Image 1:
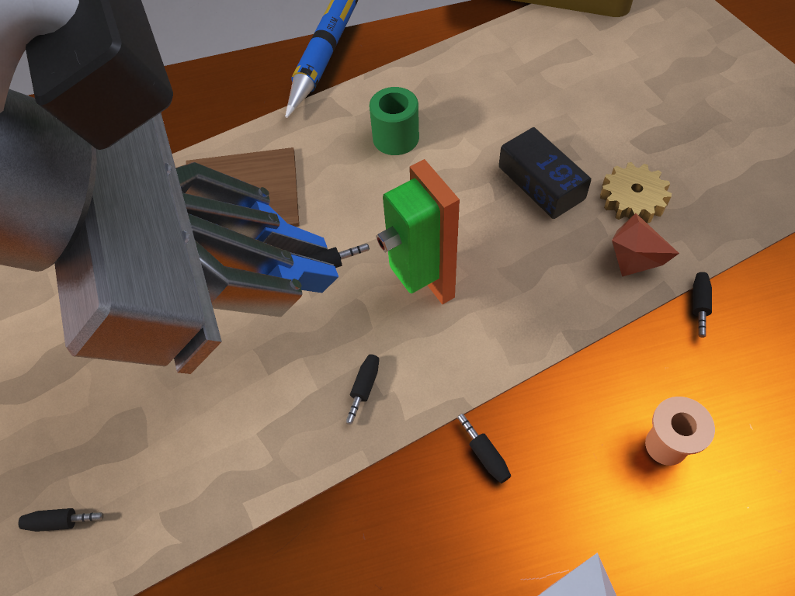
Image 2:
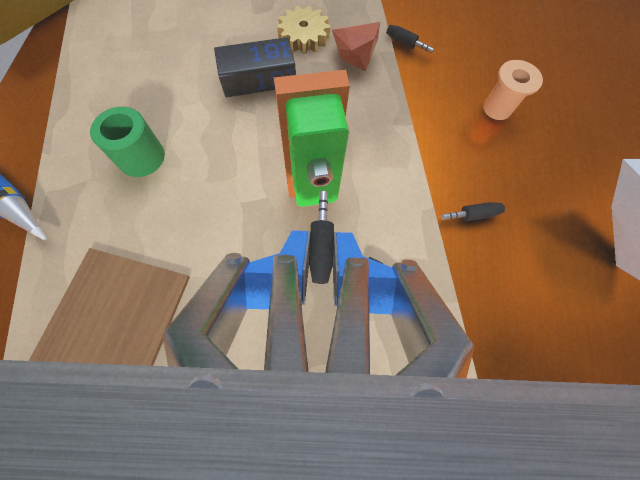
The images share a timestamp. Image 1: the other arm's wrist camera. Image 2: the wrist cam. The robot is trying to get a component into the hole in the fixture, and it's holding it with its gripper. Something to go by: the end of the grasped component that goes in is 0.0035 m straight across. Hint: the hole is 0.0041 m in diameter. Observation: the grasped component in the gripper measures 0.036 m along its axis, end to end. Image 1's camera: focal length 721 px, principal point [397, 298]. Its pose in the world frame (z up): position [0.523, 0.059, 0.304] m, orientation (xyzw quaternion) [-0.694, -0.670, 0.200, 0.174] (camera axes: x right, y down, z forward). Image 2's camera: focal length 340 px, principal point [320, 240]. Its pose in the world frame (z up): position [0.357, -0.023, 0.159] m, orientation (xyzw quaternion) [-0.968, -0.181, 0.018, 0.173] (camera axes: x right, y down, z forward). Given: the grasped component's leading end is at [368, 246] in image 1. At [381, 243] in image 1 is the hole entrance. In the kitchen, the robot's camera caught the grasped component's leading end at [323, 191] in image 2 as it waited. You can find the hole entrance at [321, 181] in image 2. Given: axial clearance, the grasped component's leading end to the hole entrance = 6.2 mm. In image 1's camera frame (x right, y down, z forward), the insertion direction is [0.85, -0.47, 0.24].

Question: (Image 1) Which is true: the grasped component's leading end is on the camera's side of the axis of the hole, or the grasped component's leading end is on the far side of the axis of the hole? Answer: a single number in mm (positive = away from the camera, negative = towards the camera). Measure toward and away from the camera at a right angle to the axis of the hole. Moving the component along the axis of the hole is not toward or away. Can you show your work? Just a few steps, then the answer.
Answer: Image 1: tip at [368, 246], hole at [381, 243]
Image 2: tip at [323, 191], hole at [321, 181]
Let g be the gap along the axis, d the offset away from image 1's camera, and s the offset downward in image 1
s ≈ -1.5 mm
In image 1 it looks 5.5 mm out along the axis: 0.97 g + 0.25 d = 5.5
In image 2 it looks 0.0 mm across the axis (right is positive): -0.64 d + 0.77 s = 0.0
Solving: g = 6.1 mm, d = -1.8 mm
=> -1.8
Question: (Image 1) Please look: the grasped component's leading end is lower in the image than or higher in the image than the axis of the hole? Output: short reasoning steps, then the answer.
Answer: Tip at [368, 246], hole at [381, 243]
Gap along the axis ≈ 6.2 mm
Pushed straight in, it lands at [380, 240]
Its miss has a component of 3.3 px up in the image
Scale that way ≈ 2.23 px/mm
Offset = 3.3 / 2.23 = 1.5 mm
=> Higher
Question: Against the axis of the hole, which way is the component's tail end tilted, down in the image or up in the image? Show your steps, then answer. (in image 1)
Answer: Tip at [368, 246]
20 mm back along its center line: [326, 260]
If it were straight, that would be at [329, 267]
The difference has a component of 7.6 px up in the image
At about 2.27 px/mm, that's 7.6 / 2.27 = 3.3 mm
Its tail end leans asin(3.3 / 20) = 9° that way, so its tip points down in the image
=> Up
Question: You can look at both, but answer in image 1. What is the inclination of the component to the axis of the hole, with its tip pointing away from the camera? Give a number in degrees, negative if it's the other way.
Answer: -7
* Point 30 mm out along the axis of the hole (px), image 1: [323, 274]
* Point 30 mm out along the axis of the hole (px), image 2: [334, 250]
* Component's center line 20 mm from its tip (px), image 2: [321, 239]
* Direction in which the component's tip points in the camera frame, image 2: [0.04, -0.94, 0.33]
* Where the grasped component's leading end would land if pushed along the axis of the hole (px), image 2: [321, 178]
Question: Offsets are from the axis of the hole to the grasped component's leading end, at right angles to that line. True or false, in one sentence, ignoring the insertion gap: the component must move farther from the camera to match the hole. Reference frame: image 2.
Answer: True, it must move farther from the camera.
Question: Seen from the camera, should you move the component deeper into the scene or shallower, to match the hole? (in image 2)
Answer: Deeper
